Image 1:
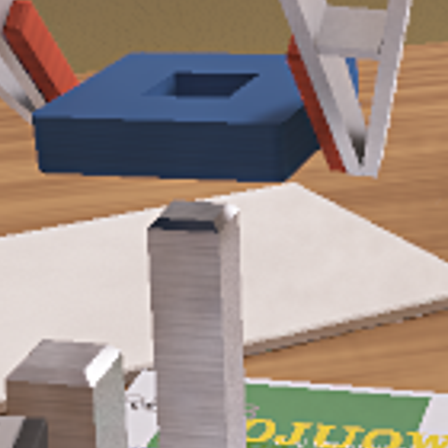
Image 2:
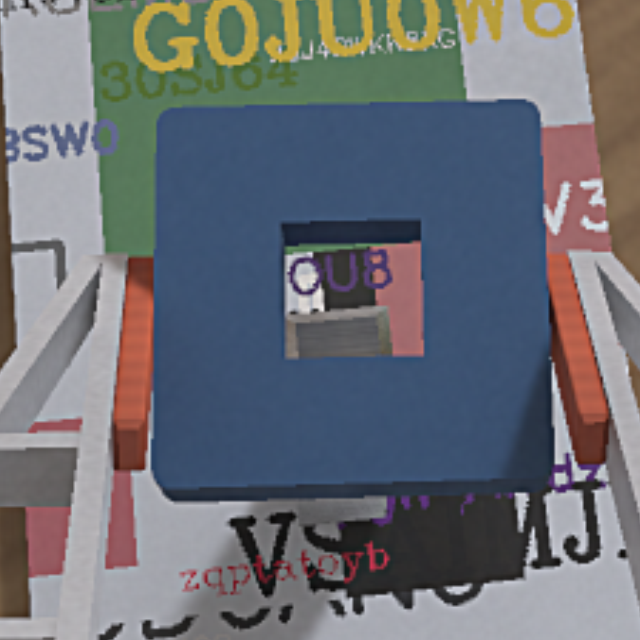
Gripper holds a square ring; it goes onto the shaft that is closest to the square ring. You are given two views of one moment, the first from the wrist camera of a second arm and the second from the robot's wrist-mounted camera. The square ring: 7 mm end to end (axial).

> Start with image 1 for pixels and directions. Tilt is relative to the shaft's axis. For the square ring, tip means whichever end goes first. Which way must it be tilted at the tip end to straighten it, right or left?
left
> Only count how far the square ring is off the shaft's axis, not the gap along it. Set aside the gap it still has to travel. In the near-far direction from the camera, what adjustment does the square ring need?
Move it nearer the camera.
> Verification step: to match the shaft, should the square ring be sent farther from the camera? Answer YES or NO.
NO
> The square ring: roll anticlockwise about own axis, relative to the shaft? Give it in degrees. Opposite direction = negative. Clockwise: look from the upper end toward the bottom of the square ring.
-5
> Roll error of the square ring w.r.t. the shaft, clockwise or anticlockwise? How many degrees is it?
clockwise, 5°
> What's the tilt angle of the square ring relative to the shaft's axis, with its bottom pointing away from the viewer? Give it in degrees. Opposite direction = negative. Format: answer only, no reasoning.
0
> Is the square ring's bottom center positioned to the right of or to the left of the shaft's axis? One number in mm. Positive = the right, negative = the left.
1.9
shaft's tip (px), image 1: (192, 210)
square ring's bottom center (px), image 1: (205, 140)
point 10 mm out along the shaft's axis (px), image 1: (189, 131)
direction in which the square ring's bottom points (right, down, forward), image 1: [0.06, 0.91, 0.41]
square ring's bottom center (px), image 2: (354, 309)
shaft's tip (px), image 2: (339, 358)
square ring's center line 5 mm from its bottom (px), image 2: (352, 294)
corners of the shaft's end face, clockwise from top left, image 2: (295, 323), (376, 315), (384, 394), (302, 402)
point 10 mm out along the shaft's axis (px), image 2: (340, 329)
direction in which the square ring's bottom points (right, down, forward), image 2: [-0.03, 0.33, 0.95]
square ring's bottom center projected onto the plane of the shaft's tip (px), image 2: (353, 334)
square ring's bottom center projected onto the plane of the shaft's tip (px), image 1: (207, 205)
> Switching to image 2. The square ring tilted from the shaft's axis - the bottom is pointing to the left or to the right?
right
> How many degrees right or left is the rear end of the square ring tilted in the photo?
2° left.
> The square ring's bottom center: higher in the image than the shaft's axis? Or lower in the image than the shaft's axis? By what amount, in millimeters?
higher, 2.1 mm
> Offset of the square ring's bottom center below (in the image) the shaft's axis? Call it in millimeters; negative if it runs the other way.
-2.1
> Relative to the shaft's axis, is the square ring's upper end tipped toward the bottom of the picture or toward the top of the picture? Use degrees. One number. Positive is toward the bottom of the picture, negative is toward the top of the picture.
1
